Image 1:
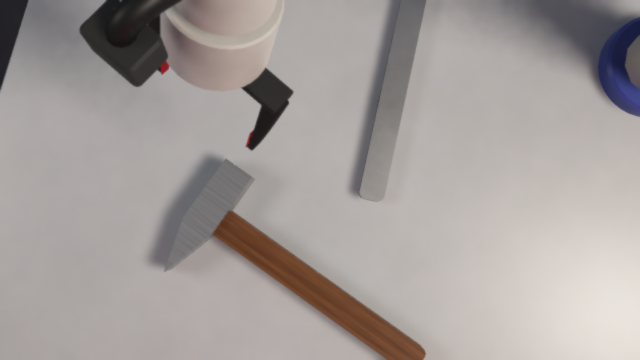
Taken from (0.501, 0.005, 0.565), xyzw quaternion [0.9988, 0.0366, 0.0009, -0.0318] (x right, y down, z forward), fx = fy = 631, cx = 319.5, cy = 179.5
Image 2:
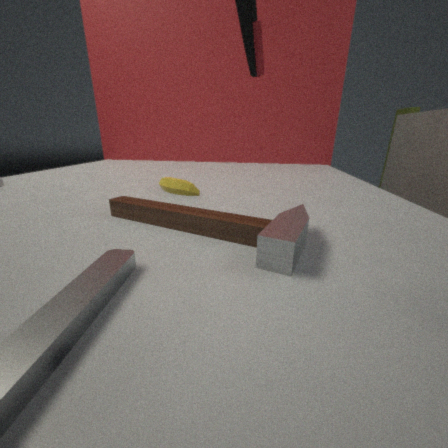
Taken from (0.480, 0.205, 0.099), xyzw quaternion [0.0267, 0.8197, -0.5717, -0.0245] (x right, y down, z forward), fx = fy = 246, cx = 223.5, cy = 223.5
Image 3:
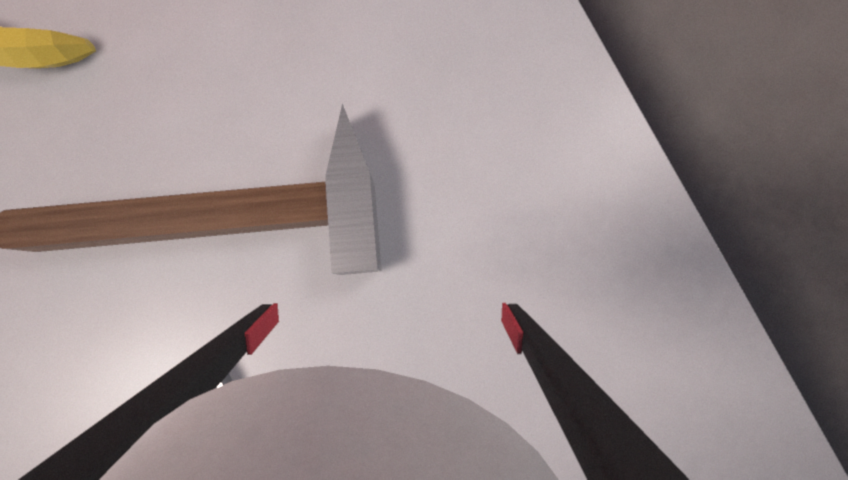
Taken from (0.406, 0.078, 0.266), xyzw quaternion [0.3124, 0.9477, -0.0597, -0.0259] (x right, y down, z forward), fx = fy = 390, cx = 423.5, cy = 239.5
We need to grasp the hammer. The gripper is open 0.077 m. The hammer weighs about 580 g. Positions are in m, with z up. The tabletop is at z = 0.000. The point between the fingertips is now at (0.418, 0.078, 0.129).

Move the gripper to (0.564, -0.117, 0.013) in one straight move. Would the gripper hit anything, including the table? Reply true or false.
true
